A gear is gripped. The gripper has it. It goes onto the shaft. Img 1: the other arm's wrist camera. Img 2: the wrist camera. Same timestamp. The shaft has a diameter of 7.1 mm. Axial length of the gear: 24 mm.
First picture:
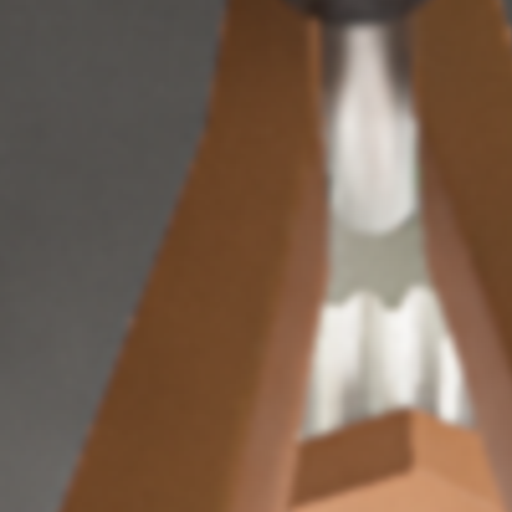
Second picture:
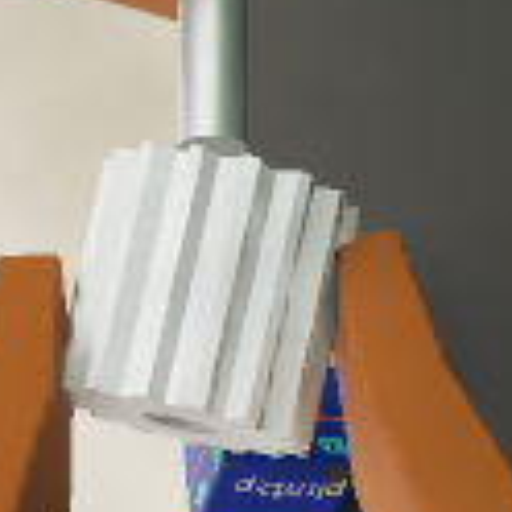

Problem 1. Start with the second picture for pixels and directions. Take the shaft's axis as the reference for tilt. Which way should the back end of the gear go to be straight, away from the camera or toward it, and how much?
Toward the camera, 3 degrees.

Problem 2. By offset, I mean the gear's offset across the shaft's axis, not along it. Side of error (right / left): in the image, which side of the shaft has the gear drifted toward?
Right

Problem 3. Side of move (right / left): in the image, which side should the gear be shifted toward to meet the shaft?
Left

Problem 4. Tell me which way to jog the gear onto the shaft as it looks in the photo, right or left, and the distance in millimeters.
Left, 2.1 millimeters

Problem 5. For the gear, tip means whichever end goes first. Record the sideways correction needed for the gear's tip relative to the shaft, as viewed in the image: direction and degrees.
Left, 12°
